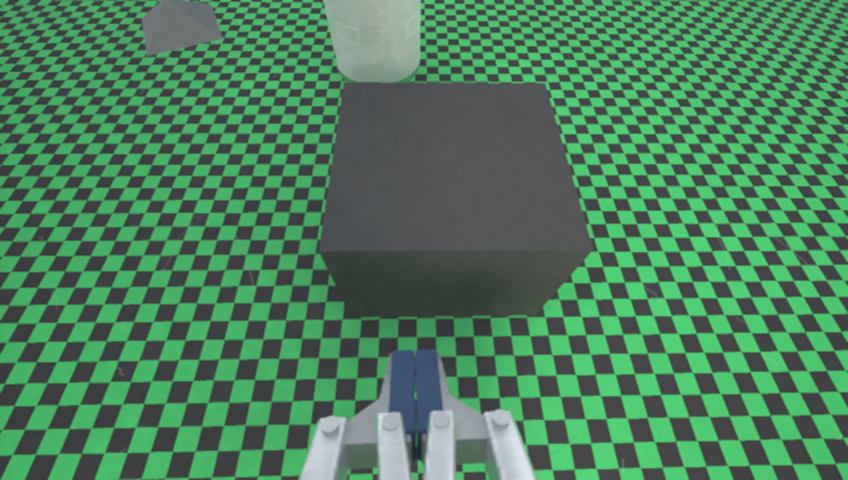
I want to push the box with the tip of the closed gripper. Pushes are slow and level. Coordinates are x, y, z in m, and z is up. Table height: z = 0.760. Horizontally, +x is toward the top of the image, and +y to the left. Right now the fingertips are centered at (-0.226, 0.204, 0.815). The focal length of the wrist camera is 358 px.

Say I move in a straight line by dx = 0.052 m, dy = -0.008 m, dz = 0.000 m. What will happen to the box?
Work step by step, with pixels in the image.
The push goes from (414, 363) to (436, 229).
In the image, it goes mostly up.
The center of mass is at (444, 204). Projected to the push's height, it's at (447, 179).
The push's line passes through the center of mass.
Pushing up, through the center of mass, slides it with almost no turn.
Answer: It slides along with almost no turn.

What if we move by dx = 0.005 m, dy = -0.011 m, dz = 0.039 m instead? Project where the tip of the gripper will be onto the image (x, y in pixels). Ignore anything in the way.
(457, 311)

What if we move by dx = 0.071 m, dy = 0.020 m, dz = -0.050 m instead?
(380, 248)

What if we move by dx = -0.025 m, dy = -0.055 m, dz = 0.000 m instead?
(598, 450)
